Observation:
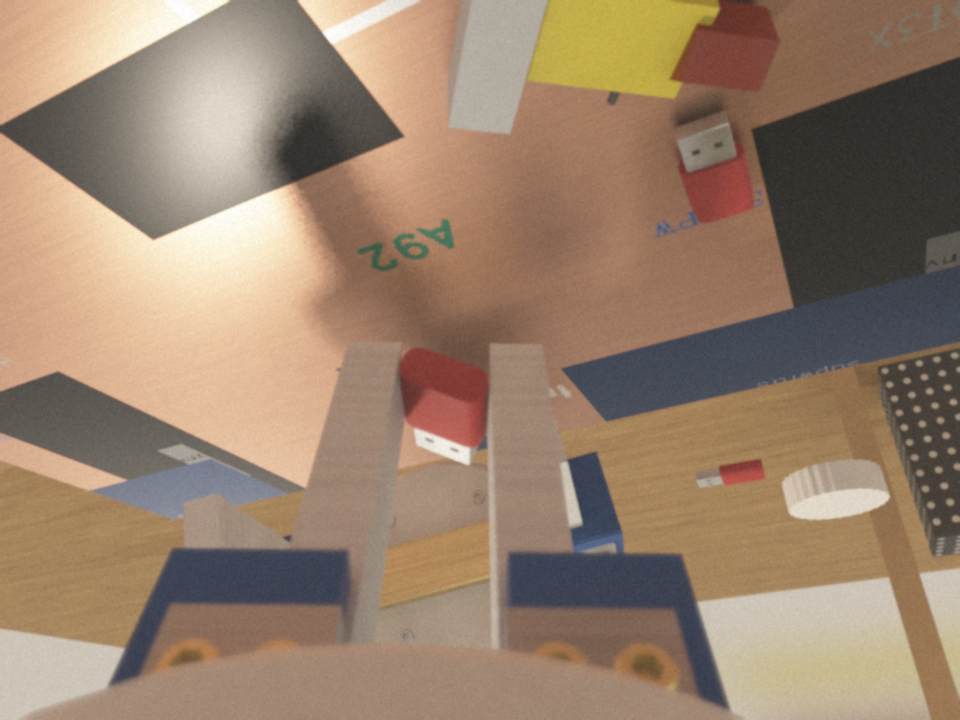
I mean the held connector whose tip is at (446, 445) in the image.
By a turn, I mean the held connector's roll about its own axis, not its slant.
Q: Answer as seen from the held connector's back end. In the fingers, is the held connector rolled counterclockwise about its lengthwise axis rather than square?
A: No
